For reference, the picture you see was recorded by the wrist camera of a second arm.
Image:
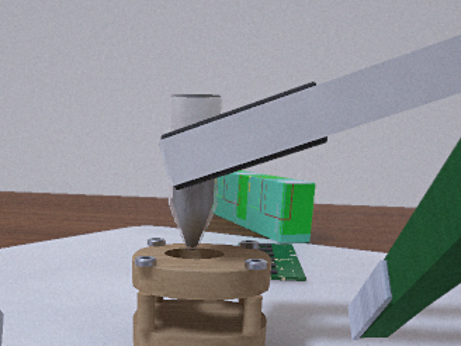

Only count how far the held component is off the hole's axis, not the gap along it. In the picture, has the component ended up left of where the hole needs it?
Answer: Yes

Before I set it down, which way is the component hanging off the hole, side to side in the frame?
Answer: Left

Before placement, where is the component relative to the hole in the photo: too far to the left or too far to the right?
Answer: It's too far to the left.
